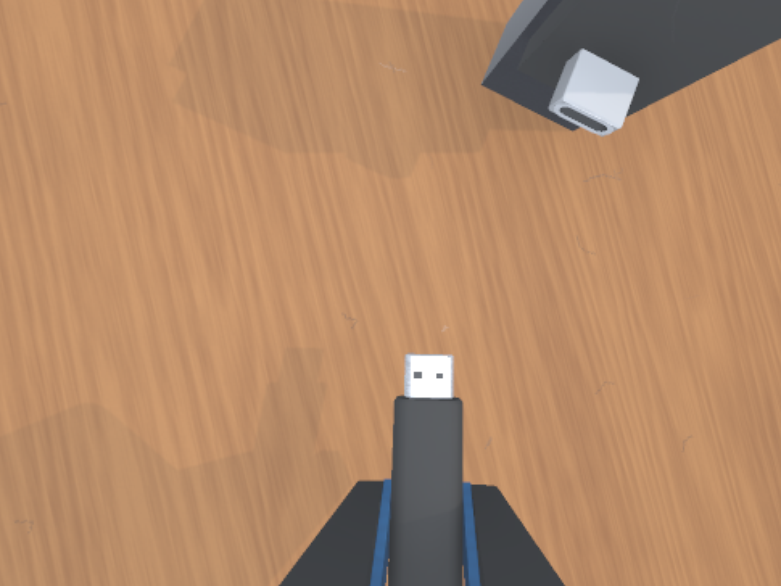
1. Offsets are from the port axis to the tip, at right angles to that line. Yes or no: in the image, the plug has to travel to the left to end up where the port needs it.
No
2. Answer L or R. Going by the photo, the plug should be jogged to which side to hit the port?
R
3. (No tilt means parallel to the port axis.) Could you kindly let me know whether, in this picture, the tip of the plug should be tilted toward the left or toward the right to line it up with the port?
The tip should be tilted toward the right.
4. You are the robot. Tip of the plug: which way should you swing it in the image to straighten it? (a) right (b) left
a
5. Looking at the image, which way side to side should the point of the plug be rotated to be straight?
Right
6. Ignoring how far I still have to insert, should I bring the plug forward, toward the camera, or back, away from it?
I should bring it forward.
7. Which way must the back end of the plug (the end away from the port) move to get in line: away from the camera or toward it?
Away from the camera
